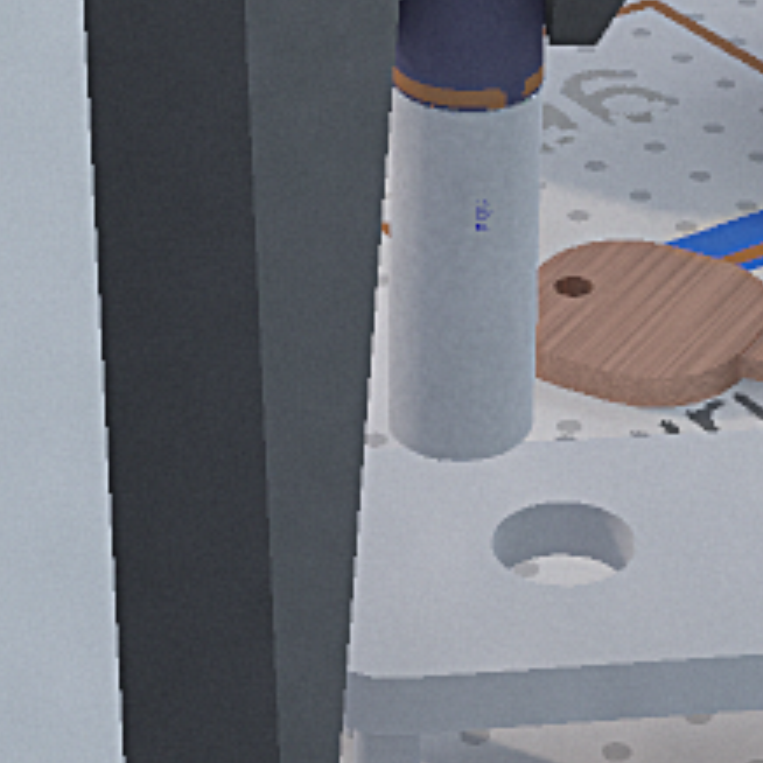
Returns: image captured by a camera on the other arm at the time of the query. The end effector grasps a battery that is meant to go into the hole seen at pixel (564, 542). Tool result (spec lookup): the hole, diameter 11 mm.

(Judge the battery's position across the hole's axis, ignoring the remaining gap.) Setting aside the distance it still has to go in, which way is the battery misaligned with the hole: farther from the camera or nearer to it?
Nearer
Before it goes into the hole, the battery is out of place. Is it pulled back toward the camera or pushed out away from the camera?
Pulled back
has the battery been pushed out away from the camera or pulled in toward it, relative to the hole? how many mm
pulled in toward the camera, 7.6 mm
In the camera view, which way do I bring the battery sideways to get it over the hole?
To the right
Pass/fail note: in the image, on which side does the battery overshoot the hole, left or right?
Left
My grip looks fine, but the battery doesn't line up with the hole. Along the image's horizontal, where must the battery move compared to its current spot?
To the right of it.
